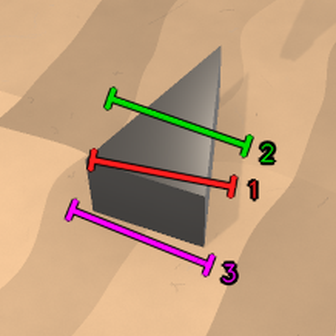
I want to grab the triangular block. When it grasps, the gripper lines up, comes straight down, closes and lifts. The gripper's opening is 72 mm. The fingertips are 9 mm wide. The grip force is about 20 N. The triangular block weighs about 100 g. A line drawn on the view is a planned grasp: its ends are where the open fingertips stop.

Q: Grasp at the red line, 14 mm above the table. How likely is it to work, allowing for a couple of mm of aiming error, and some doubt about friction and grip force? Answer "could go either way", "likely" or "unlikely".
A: likely
